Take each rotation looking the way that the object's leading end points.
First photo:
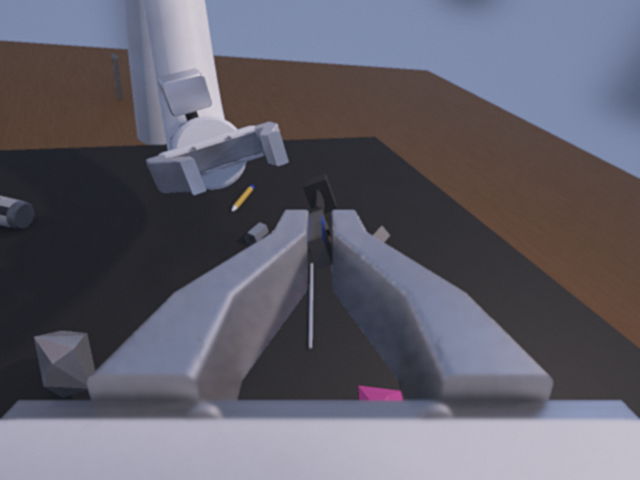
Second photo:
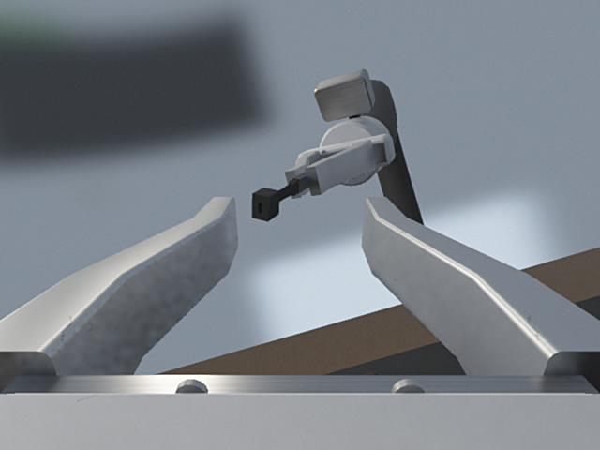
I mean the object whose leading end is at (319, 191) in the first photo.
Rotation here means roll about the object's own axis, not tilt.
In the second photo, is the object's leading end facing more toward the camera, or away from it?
toward

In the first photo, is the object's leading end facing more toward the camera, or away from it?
away

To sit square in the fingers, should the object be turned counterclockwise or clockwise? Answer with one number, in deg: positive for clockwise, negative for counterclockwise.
+20
